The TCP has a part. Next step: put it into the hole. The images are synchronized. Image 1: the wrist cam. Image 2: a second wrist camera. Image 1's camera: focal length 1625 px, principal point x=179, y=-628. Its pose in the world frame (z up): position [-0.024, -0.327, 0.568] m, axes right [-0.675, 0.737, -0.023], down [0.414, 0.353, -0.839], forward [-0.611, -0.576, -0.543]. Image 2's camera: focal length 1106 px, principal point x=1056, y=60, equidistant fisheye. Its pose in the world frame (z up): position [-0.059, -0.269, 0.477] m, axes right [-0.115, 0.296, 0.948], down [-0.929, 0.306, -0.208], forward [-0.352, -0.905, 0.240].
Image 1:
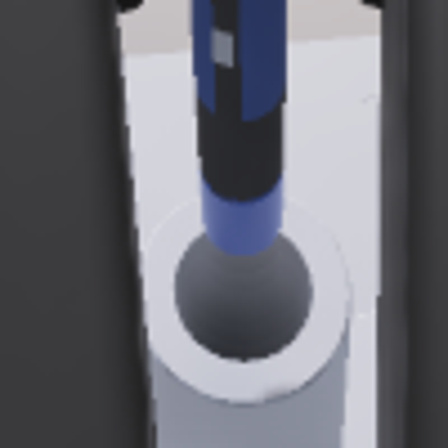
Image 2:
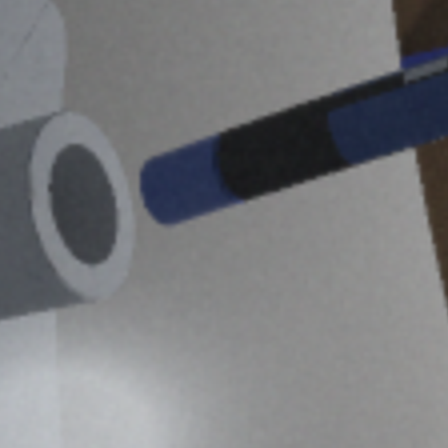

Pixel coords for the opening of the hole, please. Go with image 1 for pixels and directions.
x=243, y=288
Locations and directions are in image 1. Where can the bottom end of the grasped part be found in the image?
x=242, y=216
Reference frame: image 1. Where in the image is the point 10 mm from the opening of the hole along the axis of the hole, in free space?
x=243, y=240
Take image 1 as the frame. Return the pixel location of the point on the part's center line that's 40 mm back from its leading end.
x=239, y=35
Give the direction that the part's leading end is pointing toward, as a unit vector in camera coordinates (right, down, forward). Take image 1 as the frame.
[0.03, 0.76, 0.64]
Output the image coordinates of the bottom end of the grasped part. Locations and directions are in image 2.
x=156, y=193
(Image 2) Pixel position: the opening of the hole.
x=84, y=204
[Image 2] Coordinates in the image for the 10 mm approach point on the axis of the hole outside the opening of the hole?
x=140, y=190
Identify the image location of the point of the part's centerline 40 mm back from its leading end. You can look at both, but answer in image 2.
x=402, y=110
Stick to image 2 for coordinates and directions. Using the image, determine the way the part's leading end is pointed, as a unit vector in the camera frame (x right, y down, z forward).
[-0.95, 0.28, -0.13]
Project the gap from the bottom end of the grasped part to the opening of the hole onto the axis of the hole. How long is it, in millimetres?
12 mm
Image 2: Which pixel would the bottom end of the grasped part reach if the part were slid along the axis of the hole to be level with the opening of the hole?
x=91, y=209
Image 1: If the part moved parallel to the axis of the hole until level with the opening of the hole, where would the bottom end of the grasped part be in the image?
x=242, y=273
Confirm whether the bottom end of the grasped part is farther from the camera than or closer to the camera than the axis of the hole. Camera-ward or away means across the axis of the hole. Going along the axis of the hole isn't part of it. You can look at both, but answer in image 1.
farther
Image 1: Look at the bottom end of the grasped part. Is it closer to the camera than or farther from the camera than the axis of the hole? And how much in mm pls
farther, 2 mm
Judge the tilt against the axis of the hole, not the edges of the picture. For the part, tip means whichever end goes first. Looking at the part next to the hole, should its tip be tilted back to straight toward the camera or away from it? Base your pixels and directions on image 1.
Its tip should be tilted back toward the camera.
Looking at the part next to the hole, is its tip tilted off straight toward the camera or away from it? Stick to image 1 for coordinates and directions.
Its tip is tilted off away from the camera.
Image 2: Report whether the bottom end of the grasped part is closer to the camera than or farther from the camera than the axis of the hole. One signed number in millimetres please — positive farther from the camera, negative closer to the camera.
1
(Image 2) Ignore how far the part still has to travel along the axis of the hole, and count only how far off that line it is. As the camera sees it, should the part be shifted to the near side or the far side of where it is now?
the near side
